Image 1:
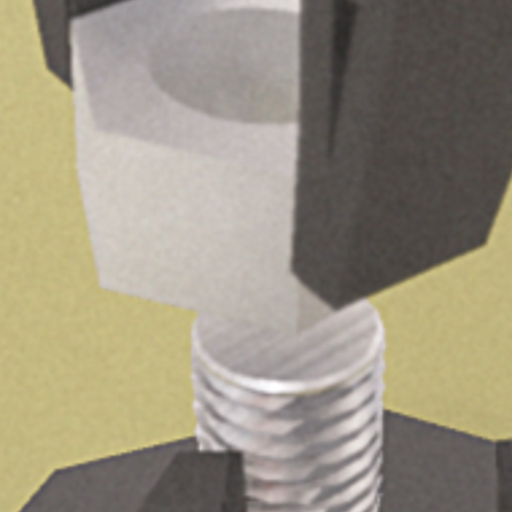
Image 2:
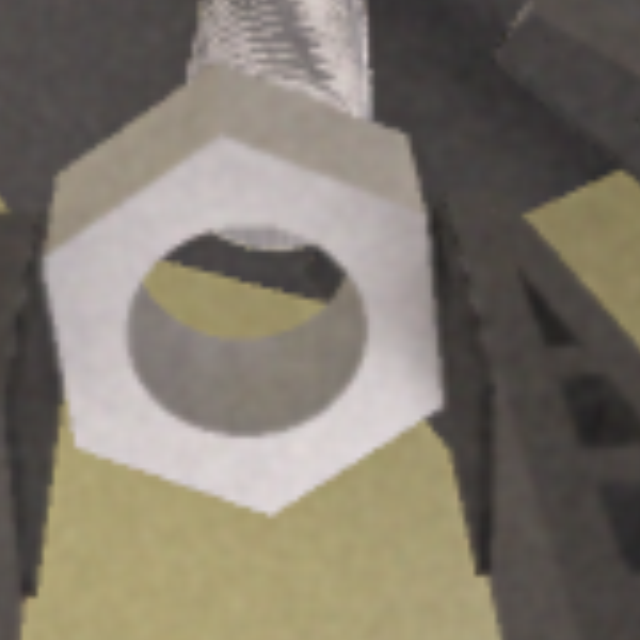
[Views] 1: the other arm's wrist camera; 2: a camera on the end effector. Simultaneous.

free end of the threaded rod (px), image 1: (287, 326)
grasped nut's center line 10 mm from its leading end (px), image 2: (246, 308)
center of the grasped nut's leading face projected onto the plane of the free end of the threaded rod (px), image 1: (260, 319)

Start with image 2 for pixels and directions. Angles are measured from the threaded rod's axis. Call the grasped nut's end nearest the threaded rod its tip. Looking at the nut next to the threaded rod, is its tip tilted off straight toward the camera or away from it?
Its tip is tilted off away from the camera.
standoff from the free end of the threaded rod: 9.9 mm
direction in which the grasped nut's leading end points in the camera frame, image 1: [-0.09, 0.76, 0.64]
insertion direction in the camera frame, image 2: [0.02, -0.42, 0.91]
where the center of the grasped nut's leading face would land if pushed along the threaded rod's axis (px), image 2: (248, 182)
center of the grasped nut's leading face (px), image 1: (256, 217)
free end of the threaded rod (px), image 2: (274, 168)
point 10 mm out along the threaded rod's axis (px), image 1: (284, 223)

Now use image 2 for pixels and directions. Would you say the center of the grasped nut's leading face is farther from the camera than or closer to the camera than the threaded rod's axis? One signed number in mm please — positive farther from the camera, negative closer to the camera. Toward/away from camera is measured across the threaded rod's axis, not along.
1.4

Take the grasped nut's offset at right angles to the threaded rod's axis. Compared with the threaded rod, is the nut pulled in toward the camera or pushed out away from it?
Pushed out
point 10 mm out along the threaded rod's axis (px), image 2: (270, 229)
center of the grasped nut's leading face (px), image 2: (243, 243)
